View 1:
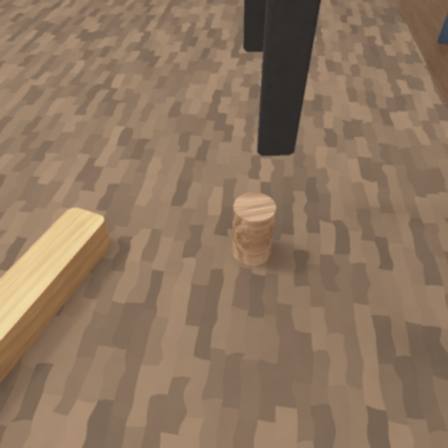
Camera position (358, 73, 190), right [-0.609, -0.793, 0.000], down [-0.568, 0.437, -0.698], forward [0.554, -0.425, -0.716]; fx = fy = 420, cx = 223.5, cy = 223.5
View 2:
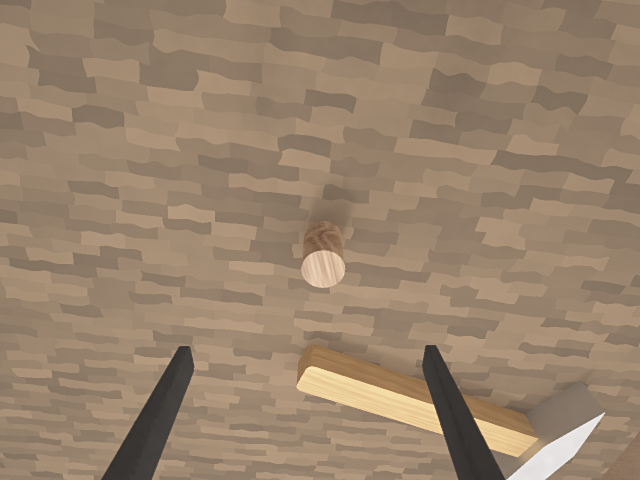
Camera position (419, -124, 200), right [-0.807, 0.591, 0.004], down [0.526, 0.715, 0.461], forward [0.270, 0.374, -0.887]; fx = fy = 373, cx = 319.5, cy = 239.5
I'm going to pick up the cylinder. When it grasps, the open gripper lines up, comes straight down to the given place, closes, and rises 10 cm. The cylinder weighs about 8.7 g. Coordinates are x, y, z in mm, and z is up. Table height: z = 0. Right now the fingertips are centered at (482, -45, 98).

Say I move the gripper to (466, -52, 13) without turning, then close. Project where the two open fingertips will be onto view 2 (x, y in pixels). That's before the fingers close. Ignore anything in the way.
(249, 223) and (403, 222)

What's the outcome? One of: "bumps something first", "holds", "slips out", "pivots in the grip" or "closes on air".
slips out

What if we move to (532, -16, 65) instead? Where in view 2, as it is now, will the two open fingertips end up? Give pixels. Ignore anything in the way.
(182, 384) and (348, 383)

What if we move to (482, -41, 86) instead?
(208, 339) and (420, 338)

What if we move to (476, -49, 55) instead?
(223, 277) and (407, 276)

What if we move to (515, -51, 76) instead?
(142, 344) and (337, 343)
